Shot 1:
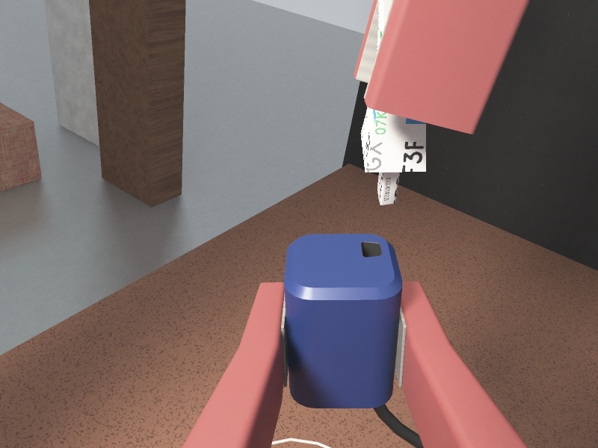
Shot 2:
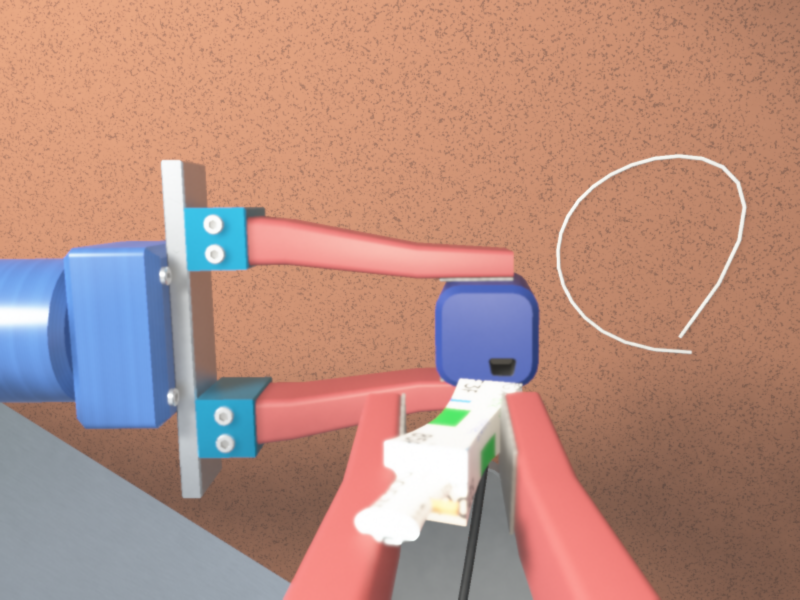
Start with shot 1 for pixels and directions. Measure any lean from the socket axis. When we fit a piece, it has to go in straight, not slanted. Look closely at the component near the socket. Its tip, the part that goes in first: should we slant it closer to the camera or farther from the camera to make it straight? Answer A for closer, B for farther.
A
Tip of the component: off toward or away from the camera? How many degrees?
Away, 15°
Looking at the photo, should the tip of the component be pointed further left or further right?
It should be pointed further right.
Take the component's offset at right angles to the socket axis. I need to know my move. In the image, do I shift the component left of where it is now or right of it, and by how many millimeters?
Left of it, 2.9 mm
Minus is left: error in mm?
2.9 mm
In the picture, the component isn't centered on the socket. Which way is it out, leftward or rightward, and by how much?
Rightward, 2.9 mm
